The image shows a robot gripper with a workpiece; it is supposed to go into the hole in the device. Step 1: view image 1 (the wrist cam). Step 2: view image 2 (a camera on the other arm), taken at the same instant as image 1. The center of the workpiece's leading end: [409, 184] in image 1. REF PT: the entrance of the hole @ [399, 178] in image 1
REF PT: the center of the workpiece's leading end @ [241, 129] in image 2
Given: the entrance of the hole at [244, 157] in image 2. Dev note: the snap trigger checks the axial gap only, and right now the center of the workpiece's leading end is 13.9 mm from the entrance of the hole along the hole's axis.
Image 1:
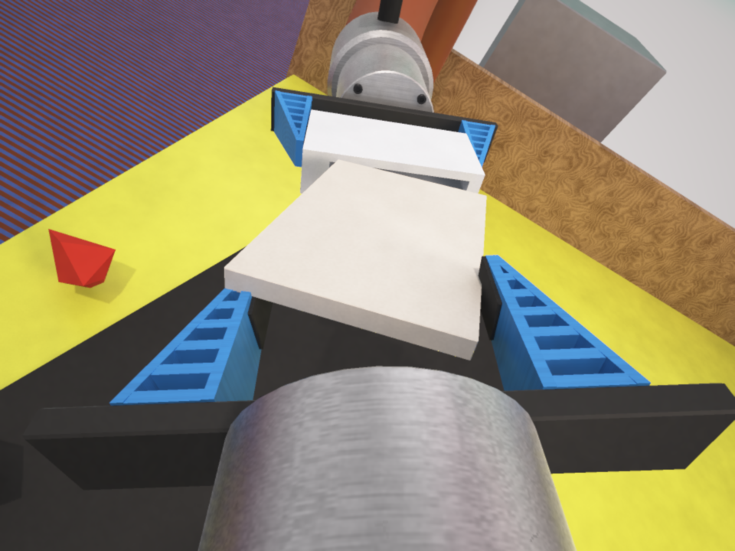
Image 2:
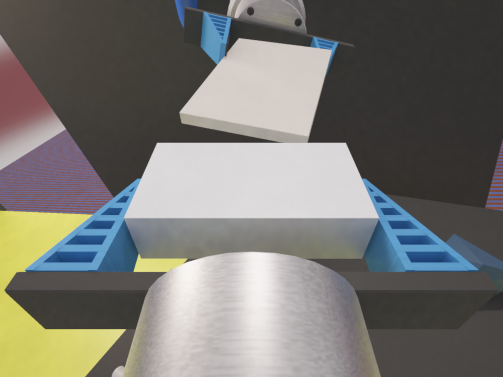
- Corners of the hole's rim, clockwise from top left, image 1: [329, 161], [469, 181], [464, 194], [328, 176]
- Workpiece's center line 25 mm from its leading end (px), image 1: [397, 208]
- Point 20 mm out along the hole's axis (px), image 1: [403, 203]
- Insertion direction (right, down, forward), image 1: [-0.02, -0.67, 0.75]
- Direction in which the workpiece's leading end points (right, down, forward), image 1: [0.25, -0.51, 0.82]
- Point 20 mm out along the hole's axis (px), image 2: [245, 133]
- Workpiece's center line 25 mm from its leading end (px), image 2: [256, 100]
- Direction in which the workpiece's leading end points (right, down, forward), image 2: [-0.29, 0.72, -0.63]
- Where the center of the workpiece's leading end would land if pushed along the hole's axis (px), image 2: [240, 146]
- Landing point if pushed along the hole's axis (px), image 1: [406, 167]
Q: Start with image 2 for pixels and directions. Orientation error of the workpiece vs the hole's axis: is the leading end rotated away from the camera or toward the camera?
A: Away
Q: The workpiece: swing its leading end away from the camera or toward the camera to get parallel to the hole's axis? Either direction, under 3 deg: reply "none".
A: Toward
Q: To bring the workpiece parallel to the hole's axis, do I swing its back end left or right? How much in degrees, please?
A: Left, 16 deg
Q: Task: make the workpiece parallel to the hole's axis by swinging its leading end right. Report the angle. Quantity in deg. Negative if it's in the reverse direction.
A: 16
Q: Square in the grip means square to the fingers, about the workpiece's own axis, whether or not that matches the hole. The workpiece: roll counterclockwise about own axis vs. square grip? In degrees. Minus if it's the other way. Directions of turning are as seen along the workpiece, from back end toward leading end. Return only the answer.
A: -12
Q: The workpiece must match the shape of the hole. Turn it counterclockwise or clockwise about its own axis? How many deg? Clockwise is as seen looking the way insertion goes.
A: Clockwise, 1 deg
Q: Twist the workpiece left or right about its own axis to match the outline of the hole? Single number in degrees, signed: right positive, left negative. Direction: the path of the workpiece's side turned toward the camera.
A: -1
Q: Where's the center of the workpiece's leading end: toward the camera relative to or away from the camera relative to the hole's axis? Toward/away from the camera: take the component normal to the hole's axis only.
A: Toward
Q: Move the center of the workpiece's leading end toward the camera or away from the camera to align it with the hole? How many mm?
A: Away, 5.5 mm
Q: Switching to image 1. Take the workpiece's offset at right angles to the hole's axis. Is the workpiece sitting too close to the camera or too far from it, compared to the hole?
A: Too close
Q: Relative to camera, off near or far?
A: Near
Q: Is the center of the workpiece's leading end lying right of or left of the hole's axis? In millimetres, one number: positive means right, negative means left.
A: 3.6
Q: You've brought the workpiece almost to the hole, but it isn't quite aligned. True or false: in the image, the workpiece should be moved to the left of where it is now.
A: True
